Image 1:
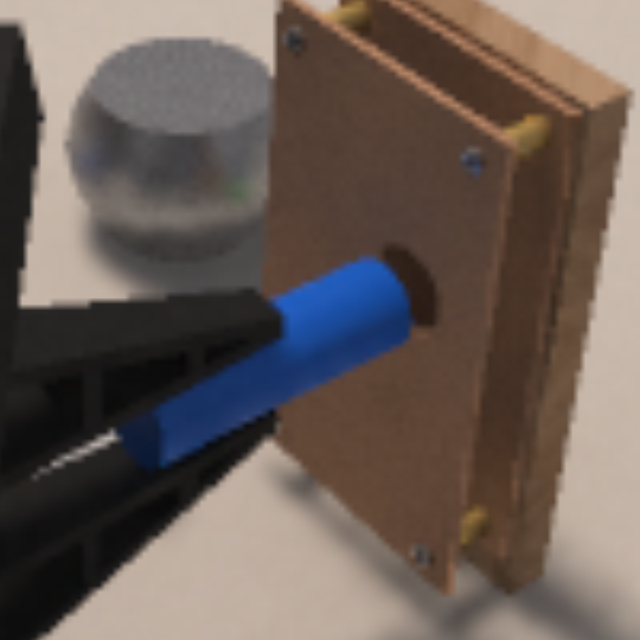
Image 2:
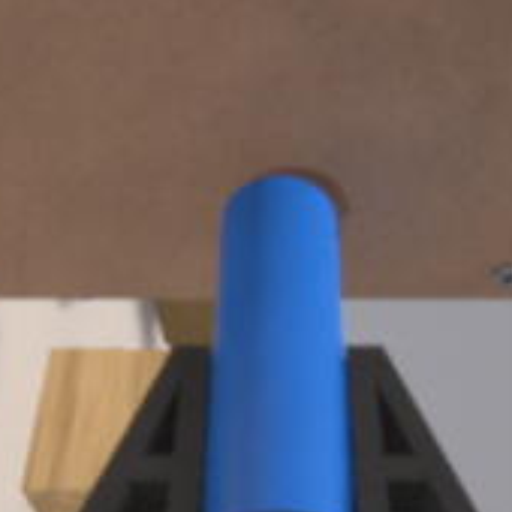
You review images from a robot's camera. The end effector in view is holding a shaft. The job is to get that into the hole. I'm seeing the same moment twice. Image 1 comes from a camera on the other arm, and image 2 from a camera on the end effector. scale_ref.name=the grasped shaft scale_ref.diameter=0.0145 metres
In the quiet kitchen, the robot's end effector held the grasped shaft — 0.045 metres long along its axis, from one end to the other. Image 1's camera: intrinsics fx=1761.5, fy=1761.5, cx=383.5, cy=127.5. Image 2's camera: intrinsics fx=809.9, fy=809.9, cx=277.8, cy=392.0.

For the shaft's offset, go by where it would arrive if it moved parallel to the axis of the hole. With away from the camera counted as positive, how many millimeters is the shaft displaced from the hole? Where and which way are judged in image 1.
2 mm
